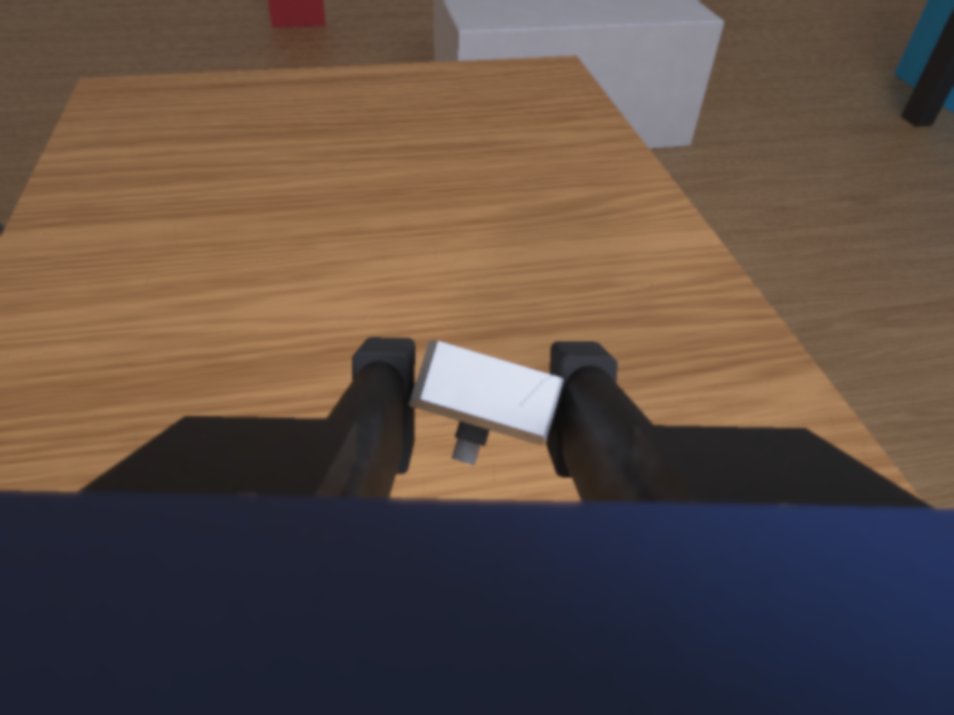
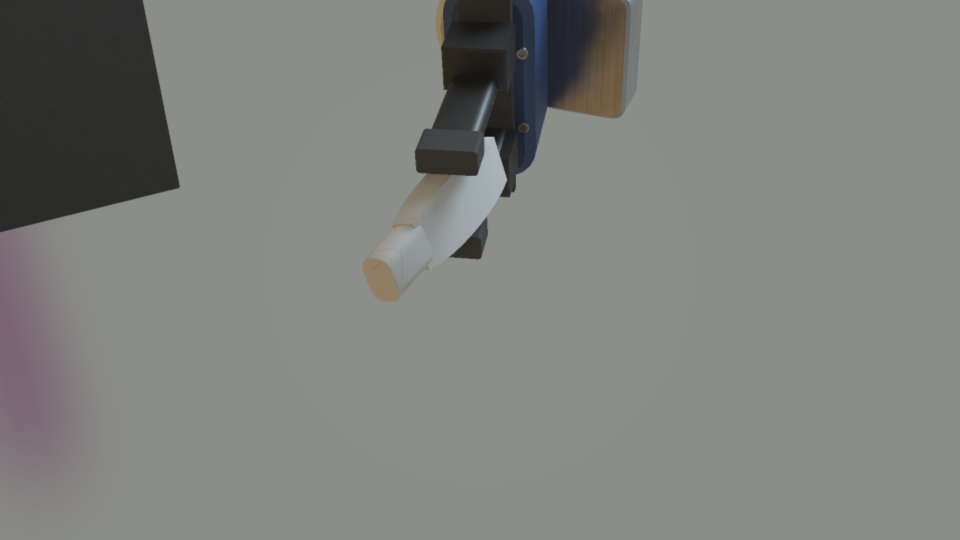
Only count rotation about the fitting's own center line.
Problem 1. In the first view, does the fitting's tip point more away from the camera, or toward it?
away

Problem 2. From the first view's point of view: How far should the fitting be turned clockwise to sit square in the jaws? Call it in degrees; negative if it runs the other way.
-16
